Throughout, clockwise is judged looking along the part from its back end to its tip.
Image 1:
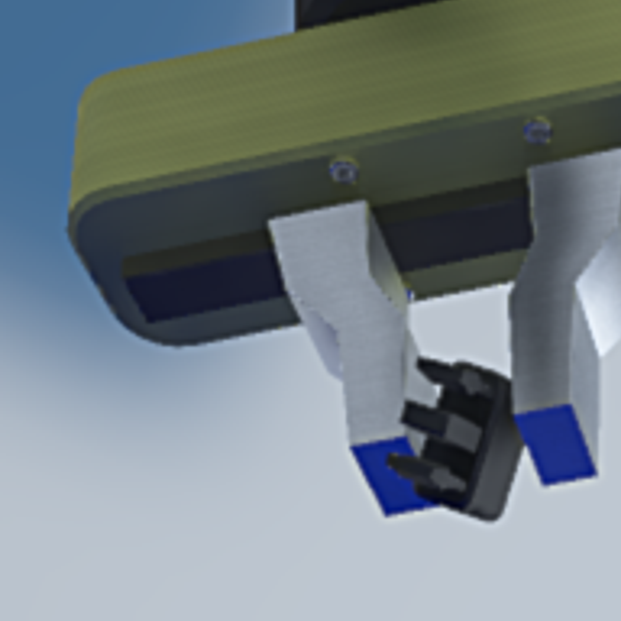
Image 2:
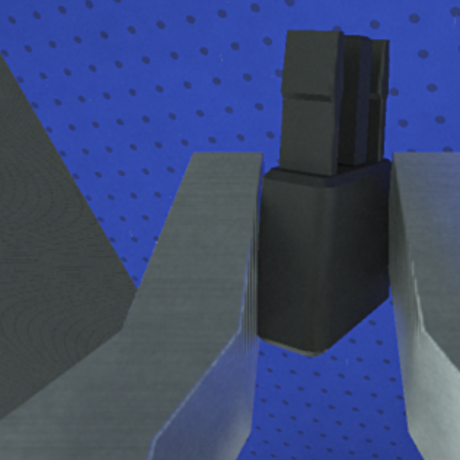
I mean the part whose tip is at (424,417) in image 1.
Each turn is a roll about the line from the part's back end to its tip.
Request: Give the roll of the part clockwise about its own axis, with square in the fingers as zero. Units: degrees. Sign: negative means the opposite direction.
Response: -28
